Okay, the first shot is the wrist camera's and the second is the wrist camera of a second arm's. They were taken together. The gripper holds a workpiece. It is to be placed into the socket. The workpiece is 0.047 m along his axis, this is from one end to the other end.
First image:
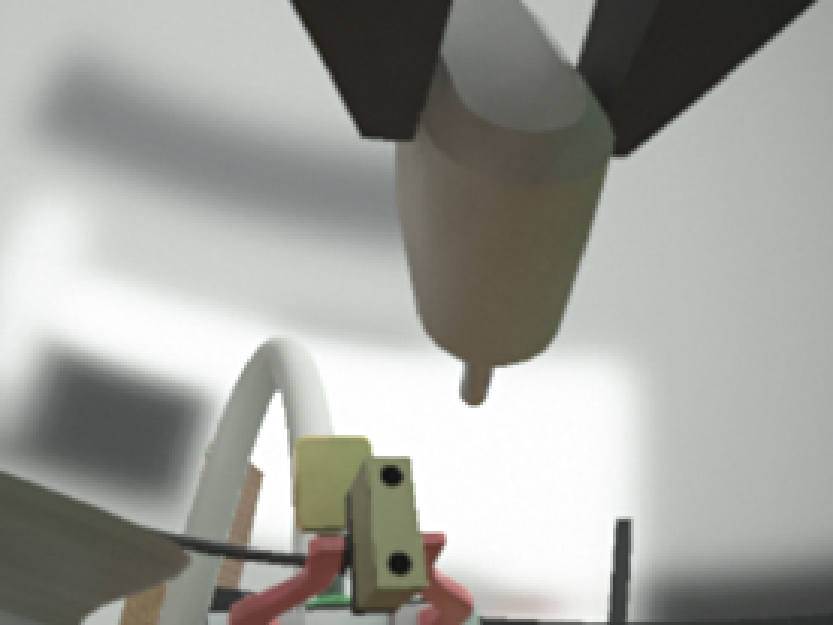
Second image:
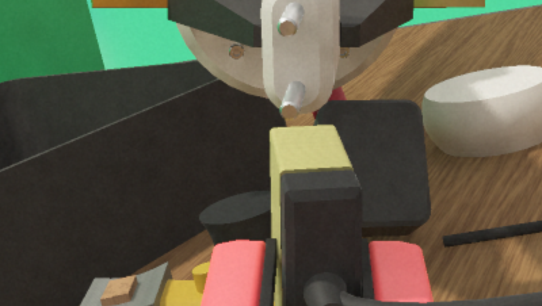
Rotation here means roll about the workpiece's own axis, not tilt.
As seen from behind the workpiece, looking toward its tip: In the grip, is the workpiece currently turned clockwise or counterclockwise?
Clockwise
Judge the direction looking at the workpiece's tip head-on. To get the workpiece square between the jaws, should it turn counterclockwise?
No
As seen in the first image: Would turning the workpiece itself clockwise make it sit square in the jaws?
No
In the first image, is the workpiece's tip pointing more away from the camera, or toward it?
Away
